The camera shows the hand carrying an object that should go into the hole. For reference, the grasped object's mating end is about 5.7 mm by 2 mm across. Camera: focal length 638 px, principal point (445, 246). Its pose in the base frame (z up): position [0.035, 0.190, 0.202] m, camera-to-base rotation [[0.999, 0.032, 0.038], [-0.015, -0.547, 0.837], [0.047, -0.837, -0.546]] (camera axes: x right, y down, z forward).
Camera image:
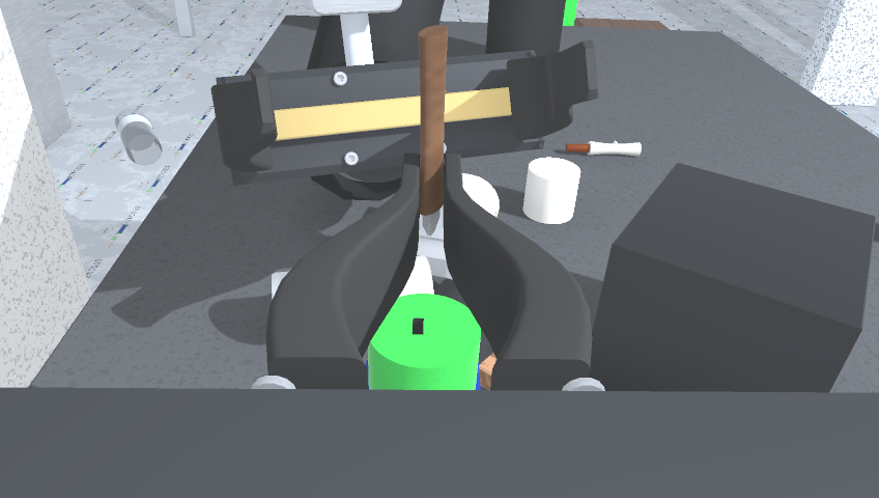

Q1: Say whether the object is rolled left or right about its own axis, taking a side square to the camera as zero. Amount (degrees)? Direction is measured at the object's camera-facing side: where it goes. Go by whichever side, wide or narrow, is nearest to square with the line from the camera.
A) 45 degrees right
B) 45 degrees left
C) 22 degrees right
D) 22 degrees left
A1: D
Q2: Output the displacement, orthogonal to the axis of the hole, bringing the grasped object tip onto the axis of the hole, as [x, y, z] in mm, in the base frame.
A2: [-2.4, -1.6, 0.0]
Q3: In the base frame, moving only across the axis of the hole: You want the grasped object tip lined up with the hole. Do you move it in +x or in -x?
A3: -x
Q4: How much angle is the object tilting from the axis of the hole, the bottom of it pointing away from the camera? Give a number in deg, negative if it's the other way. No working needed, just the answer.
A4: -1
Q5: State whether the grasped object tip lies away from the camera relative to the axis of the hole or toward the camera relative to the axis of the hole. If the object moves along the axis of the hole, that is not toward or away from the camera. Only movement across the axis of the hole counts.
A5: Away
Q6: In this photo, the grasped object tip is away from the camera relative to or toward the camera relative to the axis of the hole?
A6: Away
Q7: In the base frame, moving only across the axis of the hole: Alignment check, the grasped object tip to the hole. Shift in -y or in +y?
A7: -y
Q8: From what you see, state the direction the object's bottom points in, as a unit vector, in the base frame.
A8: [0.03, -0.01, -1.00]
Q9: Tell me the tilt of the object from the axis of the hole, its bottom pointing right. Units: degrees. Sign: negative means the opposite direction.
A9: 1
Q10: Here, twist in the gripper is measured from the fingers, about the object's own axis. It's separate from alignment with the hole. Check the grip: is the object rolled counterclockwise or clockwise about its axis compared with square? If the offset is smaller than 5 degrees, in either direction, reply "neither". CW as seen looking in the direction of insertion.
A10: Clockwise
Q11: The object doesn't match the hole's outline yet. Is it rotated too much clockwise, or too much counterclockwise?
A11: It's rotated too much clockwise.
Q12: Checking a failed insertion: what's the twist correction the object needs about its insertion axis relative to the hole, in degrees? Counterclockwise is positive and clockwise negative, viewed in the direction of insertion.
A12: 22°
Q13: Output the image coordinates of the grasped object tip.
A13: (431, 233)
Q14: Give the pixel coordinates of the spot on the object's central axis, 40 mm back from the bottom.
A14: (433, 62)
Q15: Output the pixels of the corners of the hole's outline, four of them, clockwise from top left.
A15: (412, 318), (423, 318), (423, 334), (412, 334)
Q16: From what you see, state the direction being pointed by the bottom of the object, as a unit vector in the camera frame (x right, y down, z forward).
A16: [-0.02, 0.85, 0.53]
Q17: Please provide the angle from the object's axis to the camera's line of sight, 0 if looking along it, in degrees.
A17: 59 degrees
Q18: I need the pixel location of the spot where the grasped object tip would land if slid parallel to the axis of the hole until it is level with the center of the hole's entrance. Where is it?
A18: (427, 322)
